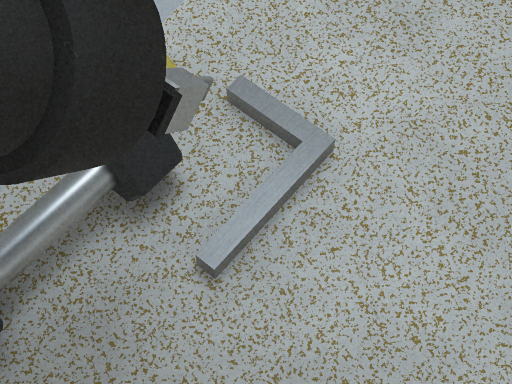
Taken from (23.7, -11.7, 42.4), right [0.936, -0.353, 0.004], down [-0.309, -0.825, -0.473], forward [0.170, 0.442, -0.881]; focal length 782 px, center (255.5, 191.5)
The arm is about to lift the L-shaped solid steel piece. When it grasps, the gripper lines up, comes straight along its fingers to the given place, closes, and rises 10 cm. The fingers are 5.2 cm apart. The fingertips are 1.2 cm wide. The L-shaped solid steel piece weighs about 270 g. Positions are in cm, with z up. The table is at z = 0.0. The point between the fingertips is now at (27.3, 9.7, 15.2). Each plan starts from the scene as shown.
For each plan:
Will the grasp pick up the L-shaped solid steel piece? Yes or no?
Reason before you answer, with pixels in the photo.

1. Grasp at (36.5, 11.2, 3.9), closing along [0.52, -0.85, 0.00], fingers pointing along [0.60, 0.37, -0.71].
Open fingertips: (284, 91) and (355, 137)
Their height above the table: 3.9 cm
Way in: clear.
Between the pads: nothing. They close 3.0 cm to the side of it.
Answer: No

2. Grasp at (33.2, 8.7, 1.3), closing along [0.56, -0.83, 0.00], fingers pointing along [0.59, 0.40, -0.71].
Open fingertips: (246, 165) and (317, 209)
Their height above the table: 1.3 cm
Way in: clear.
The fingers overlap it by 0.7 cm from their tips.
Width at the pads: 1.4 cm
Once gripped, the pads press on it head-on.
Weight: about 270 g
Center of mass: (269, 168)
The pads can hold that.
Answer: Yes

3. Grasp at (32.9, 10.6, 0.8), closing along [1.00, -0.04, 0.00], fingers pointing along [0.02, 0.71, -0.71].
Open fingertips: (226, 178) and (306, 155)
Their height above the table: 0.8 cm
Way in: a finger hits the L-shaped solid steel piece at (313, 162).
Answer: No

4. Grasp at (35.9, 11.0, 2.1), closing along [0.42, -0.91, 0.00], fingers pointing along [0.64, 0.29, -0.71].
Open fingertips: (278, 111) and (341, 162)
Their height above the table: 2.1 cm
Way in: clear.
Between the pads: nothing. They close 0.4 cm short of it.
Answer: No

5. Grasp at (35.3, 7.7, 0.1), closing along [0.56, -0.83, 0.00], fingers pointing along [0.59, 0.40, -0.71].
Open fingertips: (284, 177) and (355, 221)
Their height above the table: 0.1 cm
Way in: a finger hits the L-shaped solid steel piece at (264, 188).
Answer: No
